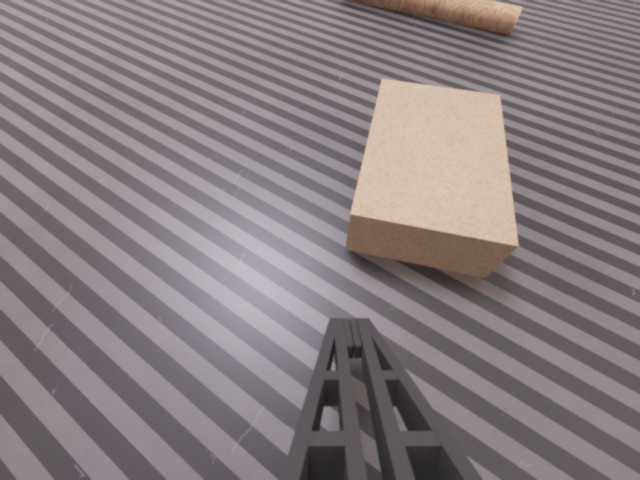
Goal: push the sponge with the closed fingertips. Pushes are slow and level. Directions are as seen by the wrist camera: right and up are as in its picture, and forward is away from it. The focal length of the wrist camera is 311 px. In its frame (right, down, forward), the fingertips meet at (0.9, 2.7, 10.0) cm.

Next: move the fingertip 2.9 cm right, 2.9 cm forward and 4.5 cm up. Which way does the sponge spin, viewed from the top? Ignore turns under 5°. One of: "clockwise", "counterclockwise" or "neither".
neither

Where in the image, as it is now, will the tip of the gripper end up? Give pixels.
(412, 196)

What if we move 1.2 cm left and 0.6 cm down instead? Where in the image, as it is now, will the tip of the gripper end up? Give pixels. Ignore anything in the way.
(312, 342)

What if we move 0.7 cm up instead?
(349, 302)

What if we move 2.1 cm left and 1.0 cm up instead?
(284, 292)
